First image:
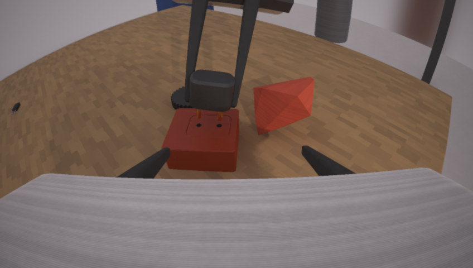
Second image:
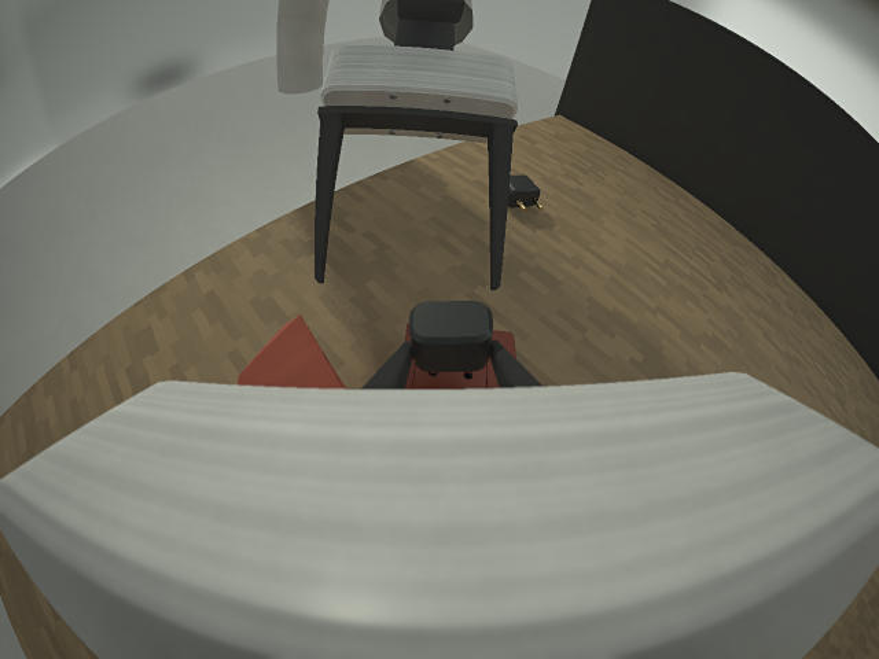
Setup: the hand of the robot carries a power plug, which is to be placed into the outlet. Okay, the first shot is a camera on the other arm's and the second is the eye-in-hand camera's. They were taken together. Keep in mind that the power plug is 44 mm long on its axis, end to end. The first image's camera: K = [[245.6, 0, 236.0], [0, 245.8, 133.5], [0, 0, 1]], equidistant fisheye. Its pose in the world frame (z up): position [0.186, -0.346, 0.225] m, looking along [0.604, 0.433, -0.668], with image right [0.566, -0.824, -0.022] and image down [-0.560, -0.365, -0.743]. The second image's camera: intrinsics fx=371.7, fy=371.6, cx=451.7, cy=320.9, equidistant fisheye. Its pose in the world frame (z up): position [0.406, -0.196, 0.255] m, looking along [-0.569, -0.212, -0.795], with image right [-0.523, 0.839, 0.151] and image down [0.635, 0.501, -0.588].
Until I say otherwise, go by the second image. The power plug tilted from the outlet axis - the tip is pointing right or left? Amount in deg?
right, 9°
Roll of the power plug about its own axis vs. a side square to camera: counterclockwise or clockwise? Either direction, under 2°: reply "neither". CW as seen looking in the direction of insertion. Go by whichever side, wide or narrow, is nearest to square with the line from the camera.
neither
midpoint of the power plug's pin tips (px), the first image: (209, 118)
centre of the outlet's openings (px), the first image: (209, 125)
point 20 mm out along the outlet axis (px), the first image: (206, 107)
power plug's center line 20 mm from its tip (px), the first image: (210, 100)
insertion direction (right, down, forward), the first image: [0.02, 0.74, 0.67]
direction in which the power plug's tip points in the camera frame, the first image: [-0.13, 0.73, 0.67]
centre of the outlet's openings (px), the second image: (450, 373)
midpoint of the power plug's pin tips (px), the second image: (451, 370)
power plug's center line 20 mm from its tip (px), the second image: (451, 349)
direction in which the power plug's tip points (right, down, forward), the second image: [0.01, 0.60, 0.80]
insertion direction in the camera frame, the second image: [-0.15, 0.59, 0.79]
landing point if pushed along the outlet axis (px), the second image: (449, 376)
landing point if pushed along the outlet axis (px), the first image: (209, 124)
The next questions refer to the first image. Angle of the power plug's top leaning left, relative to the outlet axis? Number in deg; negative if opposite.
-9
